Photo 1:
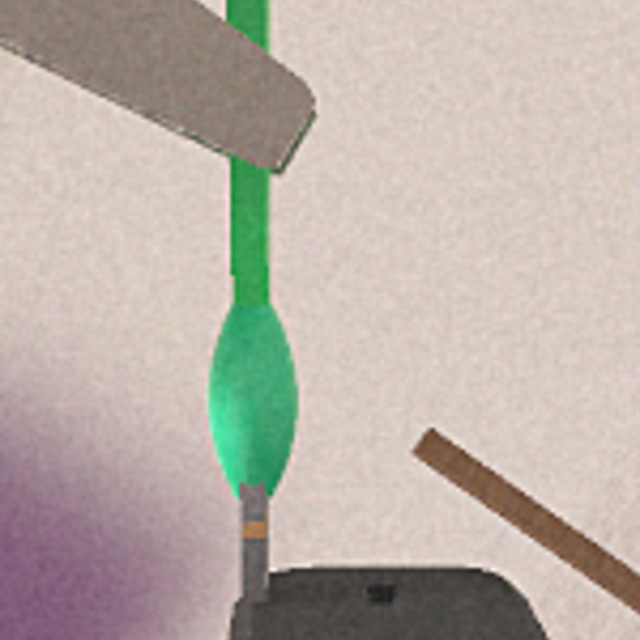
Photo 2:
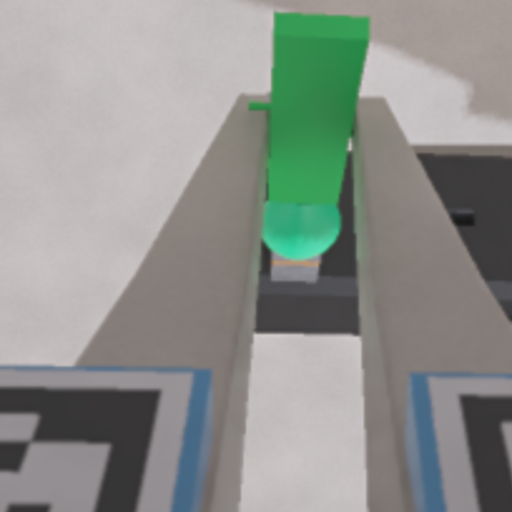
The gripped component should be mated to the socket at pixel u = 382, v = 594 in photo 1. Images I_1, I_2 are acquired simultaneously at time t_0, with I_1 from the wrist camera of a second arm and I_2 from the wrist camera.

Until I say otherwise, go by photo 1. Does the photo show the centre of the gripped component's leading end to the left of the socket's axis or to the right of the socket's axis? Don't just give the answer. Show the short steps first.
Tip at (255, 593), socket at (382, 594)
Gap along the axis ≈ 0.2 mm
Pushed straight in, it lands at (255, 595)
Its miss has a component of 127.2 px to the left
Scale that way ≈ 12.6 px/mm
Offset = 127.2 / 12.6 = 10.1 mm
Answer: left

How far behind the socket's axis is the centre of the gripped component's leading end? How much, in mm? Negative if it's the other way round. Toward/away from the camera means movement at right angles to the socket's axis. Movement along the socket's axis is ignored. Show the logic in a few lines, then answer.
Photo 1: tip at (255, 593), socket at (382, 594)
Photo 2: tip at (293, 275), socket at (294, 212)
Let g be the gap along the axis, d the offset away from photo 1's camera, and s the offset to the right in photo 1
s ≈ -10.1 mm
In photo 1 it looks 0.0 mm out along the axis: 0.98 g + 0.22 d + 0.01 s = 0.0
In photo 2 it looks 0.9 mm across the axis (right is positive): -1.0 d - 0.07 s = 0.9
Solving: g = 0.1 mm, d = -0.2 mm
Answer: -0.2

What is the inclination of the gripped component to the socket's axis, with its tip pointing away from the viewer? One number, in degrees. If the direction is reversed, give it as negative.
0

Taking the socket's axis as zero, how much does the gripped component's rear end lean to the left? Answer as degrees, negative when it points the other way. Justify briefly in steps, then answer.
Tip at (255, 593)
30 mm back along its center line: (251, 214)
If it were straight, that would be at (251, 214)
The difference has a component of 0.0 px to the right
At about 13.09 px/mm, that's 0.0 / 13.09 = 0.0 mm
Its rear end leans asin(0.0 / 30) = 0° that way
Answer: 0
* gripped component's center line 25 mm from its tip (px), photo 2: (303, 187)
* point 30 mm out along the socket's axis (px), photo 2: (305, 99)
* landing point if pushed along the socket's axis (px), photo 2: (293, 275)

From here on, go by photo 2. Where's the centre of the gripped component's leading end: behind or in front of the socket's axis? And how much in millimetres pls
in front, 10.1 mm

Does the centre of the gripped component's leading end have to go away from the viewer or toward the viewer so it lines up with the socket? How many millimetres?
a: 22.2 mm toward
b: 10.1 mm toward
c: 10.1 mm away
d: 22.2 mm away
c
